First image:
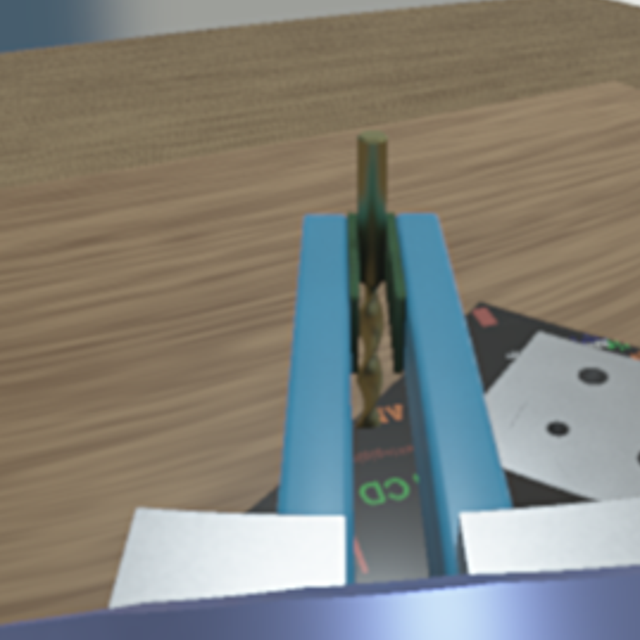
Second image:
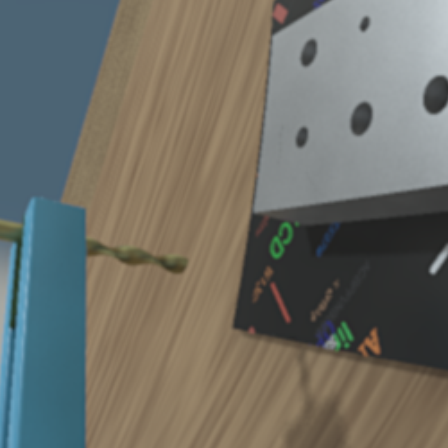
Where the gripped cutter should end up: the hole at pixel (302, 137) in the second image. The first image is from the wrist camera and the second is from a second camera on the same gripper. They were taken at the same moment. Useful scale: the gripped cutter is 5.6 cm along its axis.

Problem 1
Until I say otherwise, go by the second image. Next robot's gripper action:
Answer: Move the gripped cutter 36 mm up in the image and 18 mm closer to the camera. Then guide it straight in.
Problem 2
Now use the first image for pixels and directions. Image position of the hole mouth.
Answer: (557, 428)
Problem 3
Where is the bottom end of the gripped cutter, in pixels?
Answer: (368, 425)
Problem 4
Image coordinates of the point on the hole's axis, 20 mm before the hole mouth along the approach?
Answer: (571, 350)
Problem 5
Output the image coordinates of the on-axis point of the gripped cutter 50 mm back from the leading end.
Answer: (372, 169)
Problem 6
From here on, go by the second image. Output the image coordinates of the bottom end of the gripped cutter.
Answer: (184, 266)
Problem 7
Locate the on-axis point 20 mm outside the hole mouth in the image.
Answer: (226, 113)
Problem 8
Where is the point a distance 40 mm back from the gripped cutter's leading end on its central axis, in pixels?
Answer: (26, 235)
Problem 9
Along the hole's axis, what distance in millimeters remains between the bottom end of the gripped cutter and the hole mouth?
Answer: 13 mm
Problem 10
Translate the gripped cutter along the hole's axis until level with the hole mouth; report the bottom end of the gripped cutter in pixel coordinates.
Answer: (229, 274)
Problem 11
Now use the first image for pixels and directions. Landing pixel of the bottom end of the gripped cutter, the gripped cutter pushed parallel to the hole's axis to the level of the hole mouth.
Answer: (367, 475)
